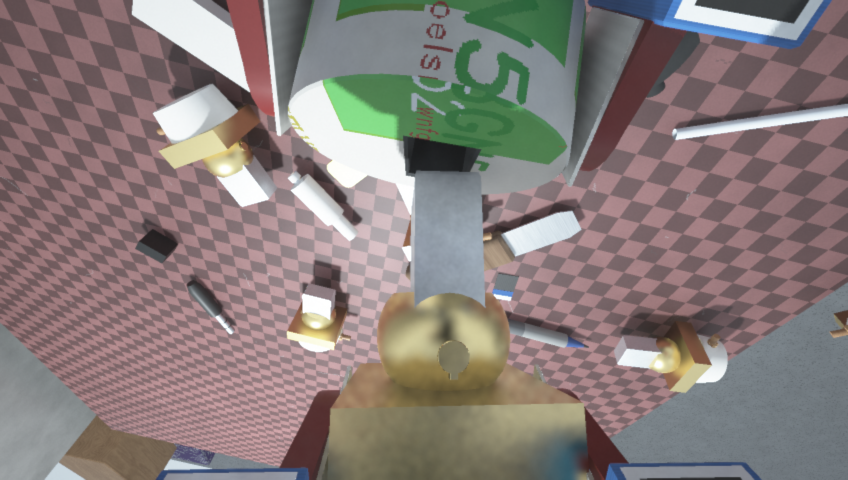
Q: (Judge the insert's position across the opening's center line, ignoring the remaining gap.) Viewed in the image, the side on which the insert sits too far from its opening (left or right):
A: Right

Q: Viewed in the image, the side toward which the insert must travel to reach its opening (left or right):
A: Left

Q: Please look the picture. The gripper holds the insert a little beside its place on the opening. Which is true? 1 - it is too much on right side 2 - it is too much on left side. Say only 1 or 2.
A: 1

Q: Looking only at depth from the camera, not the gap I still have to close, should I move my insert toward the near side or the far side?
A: Toward the near side.

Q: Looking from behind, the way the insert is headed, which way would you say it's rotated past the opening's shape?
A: Clockwise.

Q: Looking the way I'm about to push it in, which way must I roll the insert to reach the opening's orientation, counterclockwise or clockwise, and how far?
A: Counterclockwise, 2°.

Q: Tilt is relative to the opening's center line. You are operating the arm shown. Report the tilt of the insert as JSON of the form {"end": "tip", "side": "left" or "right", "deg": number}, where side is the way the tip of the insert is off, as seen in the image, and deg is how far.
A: {"end": "tip", "side": "left", "deg": 10}

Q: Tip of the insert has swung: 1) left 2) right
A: 1

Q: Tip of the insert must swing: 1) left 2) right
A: 2

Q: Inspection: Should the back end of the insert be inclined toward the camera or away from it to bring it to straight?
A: The back end should be inclined 4° away from the camera.

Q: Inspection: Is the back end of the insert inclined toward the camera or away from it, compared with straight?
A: The back end is inclined 4° toward the camera.

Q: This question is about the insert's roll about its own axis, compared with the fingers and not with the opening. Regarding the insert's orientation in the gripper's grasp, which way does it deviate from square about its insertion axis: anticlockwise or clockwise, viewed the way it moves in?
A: Clockwise

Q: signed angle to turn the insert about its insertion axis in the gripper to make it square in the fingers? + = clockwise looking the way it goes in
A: -3°
